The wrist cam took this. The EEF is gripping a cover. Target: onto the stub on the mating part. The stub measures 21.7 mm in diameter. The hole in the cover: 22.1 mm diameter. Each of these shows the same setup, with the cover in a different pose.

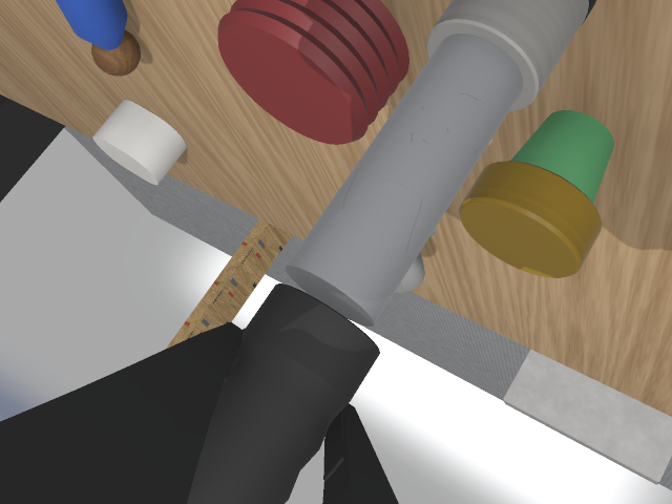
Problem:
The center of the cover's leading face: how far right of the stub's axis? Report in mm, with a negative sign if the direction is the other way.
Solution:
2
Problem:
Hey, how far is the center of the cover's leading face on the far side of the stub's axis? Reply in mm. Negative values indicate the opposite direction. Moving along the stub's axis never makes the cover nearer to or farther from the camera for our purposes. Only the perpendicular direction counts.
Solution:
6
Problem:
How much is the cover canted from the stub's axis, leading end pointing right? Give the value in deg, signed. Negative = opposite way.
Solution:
0
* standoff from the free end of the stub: 3 mm

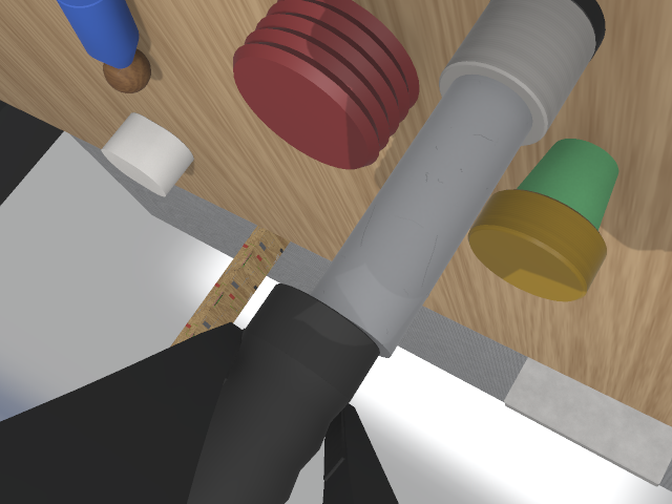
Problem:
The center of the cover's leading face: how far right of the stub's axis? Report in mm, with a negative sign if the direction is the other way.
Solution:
-5
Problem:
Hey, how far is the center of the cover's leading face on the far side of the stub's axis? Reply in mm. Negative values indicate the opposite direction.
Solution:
-1
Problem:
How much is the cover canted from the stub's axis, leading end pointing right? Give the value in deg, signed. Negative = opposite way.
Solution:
0
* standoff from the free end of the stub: 1 mm

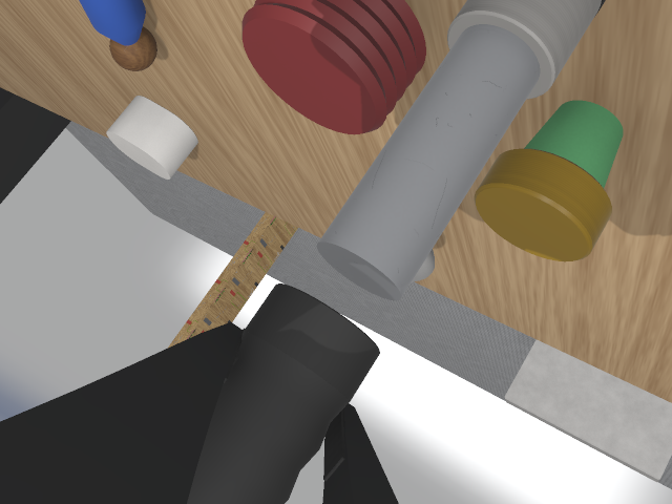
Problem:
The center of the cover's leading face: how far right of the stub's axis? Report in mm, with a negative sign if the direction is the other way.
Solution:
0
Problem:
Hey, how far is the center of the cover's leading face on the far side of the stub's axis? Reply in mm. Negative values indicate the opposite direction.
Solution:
0
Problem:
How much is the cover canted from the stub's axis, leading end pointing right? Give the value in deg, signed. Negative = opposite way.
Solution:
0
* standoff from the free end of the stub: 12 mm

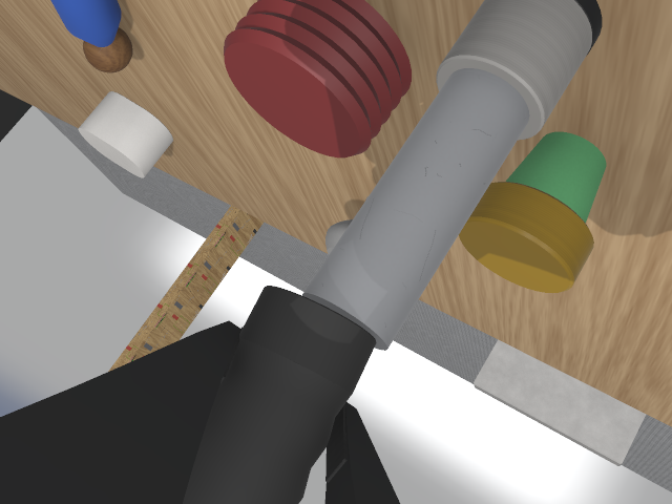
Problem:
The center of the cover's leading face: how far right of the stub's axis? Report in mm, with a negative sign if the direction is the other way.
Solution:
-5
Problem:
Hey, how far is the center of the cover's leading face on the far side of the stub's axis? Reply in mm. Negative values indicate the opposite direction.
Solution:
-1
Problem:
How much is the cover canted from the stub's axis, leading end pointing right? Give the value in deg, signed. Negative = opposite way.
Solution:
-7
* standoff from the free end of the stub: 2 mm

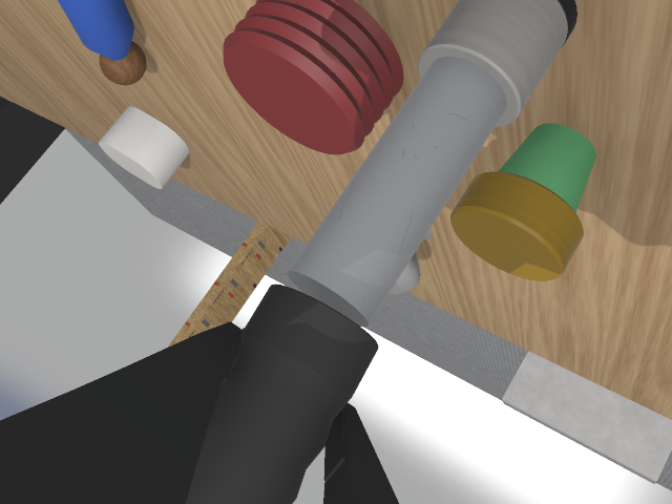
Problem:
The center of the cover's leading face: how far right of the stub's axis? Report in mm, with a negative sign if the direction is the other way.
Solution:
1
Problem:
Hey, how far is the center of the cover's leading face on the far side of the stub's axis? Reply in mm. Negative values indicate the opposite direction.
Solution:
-6
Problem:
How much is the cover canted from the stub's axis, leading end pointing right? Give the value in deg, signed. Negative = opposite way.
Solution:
-3
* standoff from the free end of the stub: 5 mm

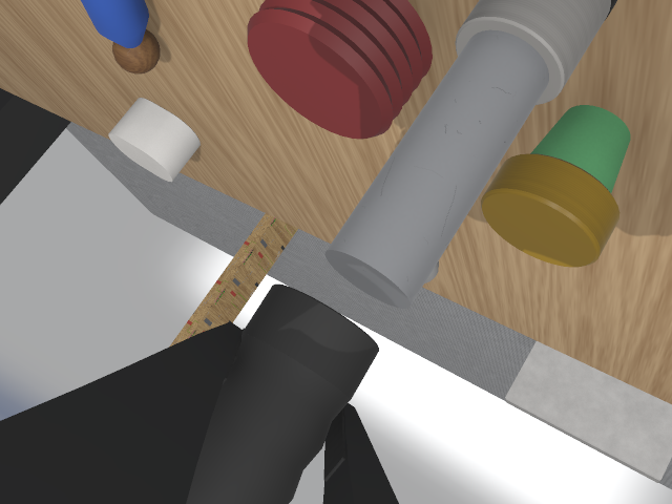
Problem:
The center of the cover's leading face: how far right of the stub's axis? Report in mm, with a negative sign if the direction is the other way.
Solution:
-3
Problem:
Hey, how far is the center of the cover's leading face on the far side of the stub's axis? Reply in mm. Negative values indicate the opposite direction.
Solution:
1
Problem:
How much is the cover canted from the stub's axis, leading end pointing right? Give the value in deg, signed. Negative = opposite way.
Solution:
-2
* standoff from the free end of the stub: 12 mm

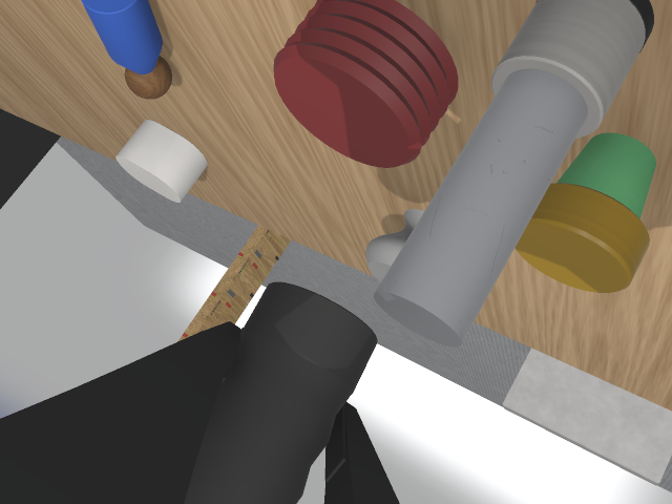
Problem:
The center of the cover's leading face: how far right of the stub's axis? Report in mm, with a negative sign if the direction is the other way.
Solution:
-18
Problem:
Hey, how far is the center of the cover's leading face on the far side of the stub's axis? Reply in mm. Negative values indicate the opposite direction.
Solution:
-1
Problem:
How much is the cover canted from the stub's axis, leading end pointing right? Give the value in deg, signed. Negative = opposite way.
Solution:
-5
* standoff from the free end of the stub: 10 mm
